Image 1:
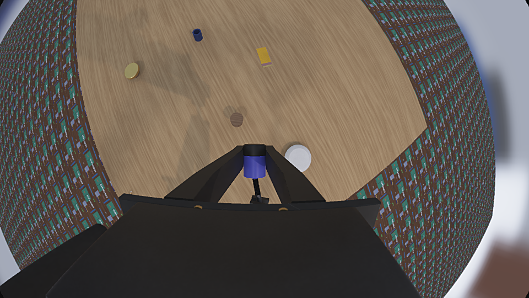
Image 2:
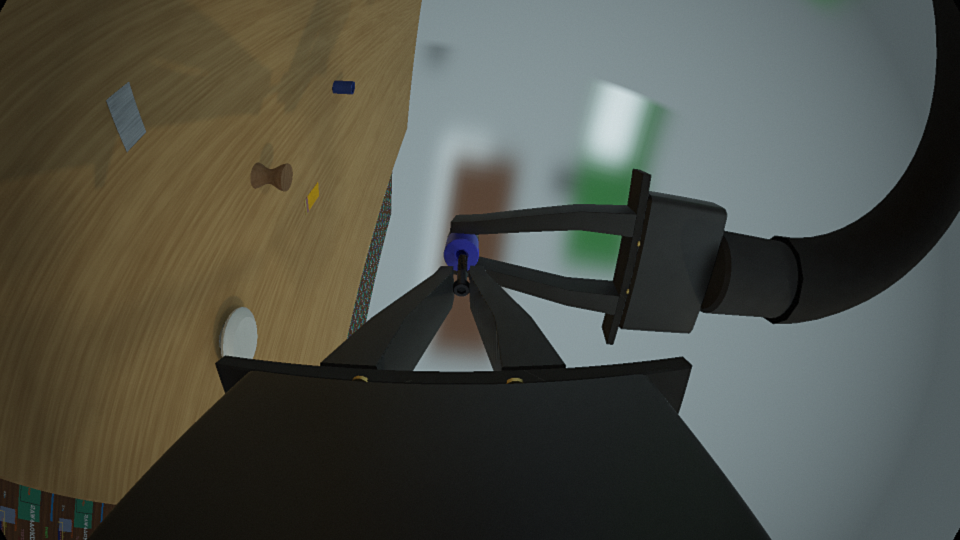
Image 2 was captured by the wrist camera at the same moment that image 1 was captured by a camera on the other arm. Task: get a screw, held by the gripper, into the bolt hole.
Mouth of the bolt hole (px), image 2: [461, 255]
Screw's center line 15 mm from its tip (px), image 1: [257, 192]
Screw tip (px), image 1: [255, 178]
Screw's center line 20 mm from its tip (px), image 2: [462, 276]
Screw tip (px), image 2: [463, 257]
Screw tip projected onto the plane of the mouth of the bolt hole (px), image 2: [463, 256]
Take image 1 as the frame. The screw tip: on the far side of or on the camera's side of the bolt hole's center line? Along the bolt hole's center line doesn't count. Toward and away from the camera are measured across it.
Camera's side
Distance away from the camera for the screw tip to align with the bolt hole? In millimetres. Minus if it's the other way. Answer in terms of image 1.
1.4
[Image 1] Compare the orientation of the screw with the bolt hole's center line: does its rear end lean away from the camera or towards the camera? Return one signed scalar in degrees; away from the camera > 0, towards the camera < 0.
-1
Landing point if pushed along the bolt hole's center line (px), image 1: [255, 176]
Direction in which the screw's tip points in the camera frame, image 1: [-0.16, -0.98, -0.08]
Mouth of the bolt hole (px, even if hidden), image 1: [254, 175]
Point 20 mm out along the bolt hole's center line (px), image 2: [459, 268]
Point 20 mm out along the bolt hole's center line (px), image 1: [254, 194]
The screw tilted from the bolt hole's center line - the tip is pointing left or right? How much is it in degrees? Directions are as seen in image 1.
10° left
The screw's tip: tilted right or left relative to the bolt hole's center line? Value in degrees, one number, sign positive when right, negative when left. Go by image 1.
-10
